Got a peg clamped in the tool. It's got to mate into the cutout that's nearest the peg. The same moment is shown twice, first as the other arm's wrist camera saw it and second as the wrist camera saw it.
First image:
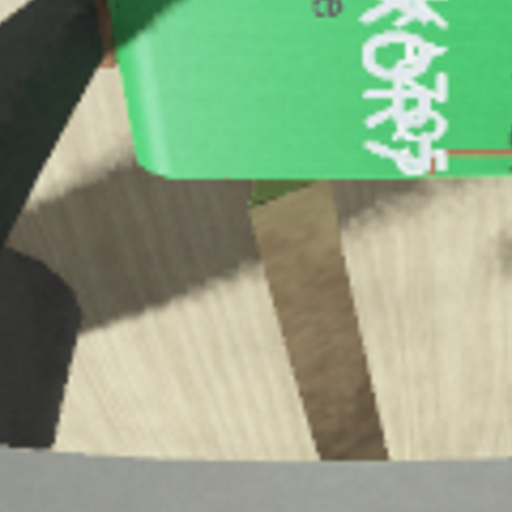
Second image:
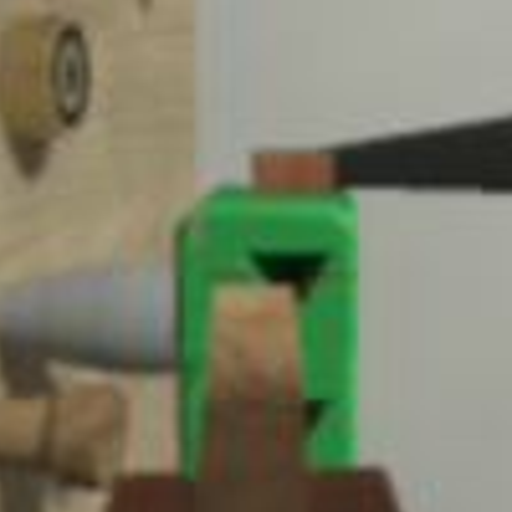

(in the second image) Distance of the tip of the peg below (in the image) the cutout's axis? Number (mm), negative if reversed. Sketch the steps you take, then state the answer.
Tip at [254, 306], cutout at [286, 278]
Gap along the axis ≈ 12.6 mm
Pushed straight in, it lands at [259, 293]
Its miss has a component of 14.9 px down in the image
Scale that way ≈ 5.23 px/mm
Offset = 14.9 / 5.23 = 2.8 mm
Answer: 2.8
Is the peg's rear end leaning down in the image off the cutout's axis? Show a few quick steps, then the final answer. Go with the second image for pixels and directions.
Tip at [254, 306]
50 mm back along its center line: [252, 414]
If it were straight, that would be at [228, 378]
The difference has a component of 37.4 px down in the image
At about 7.07 px/mm, that's 37.4 / 7.07 = 5.3 mm
Its rear end leans asin(5.3 / 50) = 6° that way, so its tip points up in the image
Answer: Yes
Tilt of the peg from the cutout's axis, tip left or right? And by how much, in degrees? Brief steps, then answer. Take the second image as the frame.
Tip at [254, 306]
50 mm back along its center line: [252, 414]
If it were straight, that would be at [228, 378]
The difference has a component of 23.0 px right
At about 7.33 px/mm, that's 23.0 / 7.33 = 3.1 mm
Its rear end leans asin(3.1 / 50) = 4° that way, so its tip points left
Answer: Left, 4°
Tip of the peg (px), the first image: [278, 180]
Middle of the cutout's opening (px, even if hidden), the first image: [245, 129]
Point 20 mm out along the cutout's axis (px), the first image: [260, 241]
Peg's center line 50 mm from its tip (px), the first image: [335, 412]
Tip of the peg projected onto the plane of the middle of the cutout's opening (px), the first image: [270, 109]
